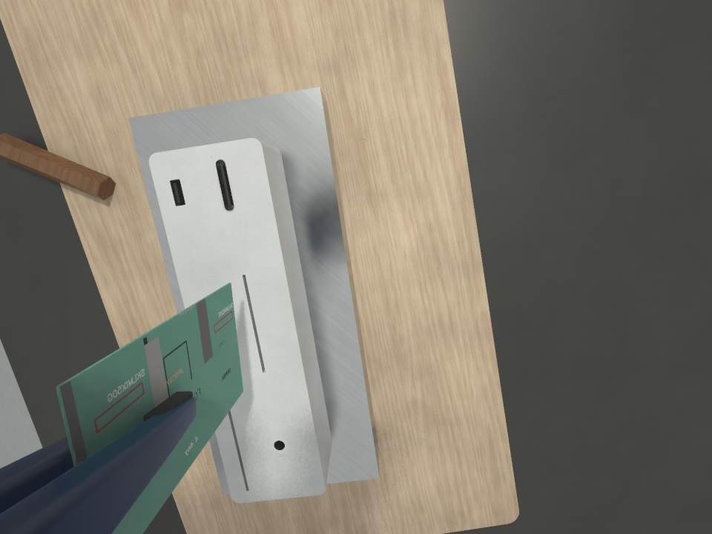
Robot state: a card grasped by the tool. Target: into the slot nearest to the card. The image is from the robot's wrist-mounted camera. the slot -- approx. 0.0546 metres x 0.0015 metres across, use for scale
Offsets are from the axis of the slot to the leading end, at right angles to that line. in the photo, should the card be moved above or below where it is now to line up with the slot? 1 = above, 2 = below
2
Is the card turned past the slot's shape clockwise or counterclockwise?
clockwise
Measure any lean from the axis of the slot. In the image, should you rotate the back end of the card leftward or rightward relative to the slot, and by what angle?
Rightward, 3°
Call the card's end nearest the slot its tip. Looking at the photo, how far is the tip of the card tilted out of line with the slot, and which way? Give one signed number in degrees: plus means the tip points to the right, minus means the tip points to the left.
3°
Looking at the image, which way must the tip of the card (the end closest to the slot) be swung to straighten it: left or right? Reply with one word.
left
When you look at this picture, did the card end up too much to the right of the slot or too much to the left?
left
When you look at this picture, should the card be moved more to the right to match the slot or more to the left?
right
